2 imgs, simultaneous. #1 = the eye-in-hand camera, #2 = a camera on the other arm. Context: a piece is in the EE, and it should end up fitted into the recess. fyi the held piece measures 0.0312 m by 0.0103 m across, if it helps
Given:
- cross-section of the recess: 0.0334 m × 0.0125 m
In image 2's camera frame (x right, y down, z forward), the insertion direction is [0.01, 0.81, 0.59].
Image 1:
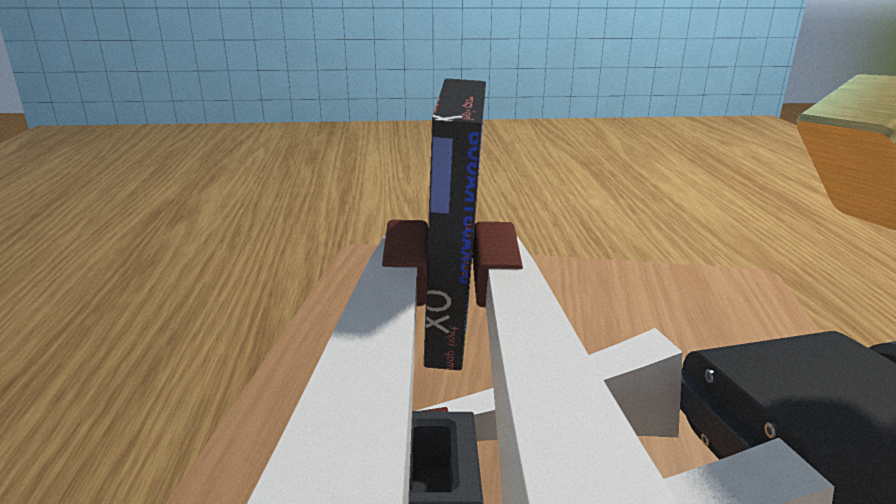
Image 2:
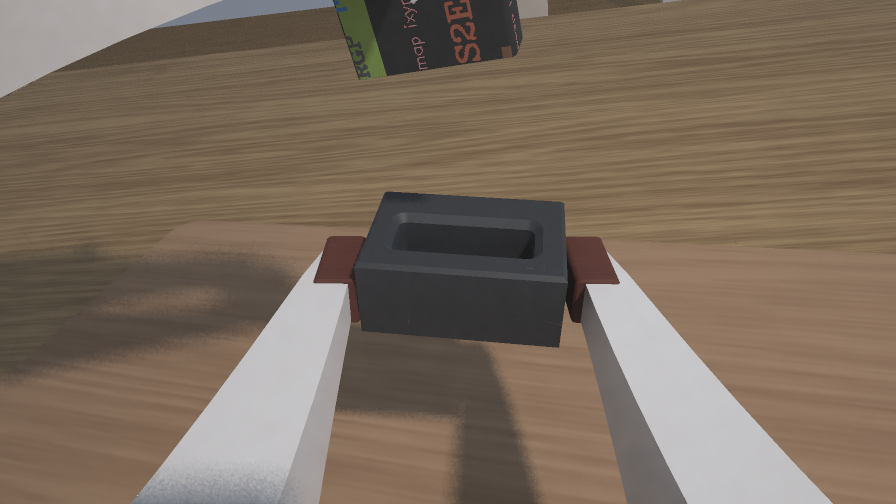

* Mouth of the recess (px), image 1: (431, 452)
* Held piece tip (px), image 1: (447, 332)
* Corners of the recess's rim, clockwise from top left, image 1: (413, 421), (450, 421), (453, 488), (409, 488)
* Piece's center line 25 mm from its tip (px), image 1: (452, 256)
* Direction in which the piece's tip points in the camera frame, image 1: [-0.05, 0.86, 0.51]
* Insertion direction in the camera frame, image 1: [-0.02, 0.95, 0.31]
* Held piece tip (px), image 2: (439, 58)
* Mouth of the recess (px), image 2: (464, 234)
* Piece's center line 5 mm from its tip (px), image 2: (433, 32)
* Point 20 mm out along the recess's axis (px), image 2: (464, 158)
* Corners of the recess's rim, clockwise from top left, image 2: (399, 215), (535, 224), (535, 254), (389, 244)
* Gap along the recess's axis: 43.1 mm
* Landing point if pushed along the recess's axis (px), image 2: (442, 242)
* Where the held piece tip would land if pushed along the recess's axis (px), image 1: (444, 461)
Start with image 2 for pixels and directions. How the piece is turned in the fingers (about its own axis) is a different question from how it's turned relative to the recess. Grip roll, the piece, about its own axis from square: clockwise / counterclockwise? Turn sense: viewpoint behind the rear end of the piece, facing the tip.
Clockwise
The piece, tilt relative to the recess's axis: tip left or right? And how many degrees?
13.0° right
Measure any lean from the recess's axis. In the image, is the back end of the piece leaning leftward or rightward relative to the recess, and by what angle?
Leftward, 13.0°
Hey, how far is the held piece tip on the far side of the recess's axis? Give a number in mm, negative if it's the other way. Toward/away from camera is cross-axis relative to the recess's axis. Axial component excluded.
-3.3
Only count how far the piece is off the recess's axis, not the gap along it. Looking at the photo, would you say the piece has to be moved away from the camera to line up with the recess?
Yes
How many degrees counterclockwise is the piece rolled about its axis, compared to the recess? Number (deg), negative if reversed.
-5.6
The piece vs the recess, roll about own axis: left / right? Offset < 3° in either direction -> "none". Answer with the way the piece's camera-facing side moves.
Left
